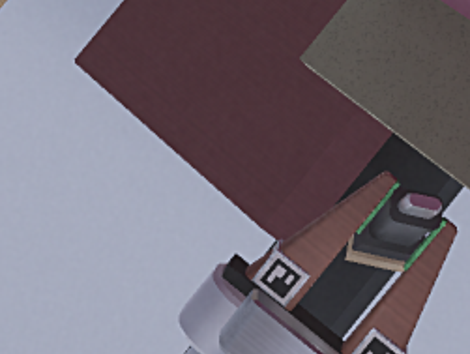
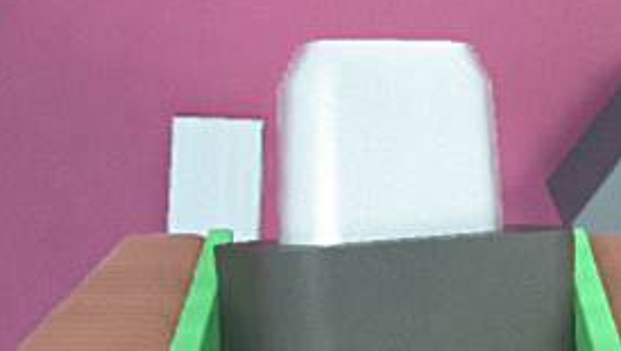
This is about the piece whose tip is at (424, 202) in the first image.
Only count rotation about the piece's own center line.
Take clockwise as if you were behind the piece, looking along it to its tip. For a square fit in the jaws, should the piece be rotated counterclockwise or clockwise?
counterclockwise
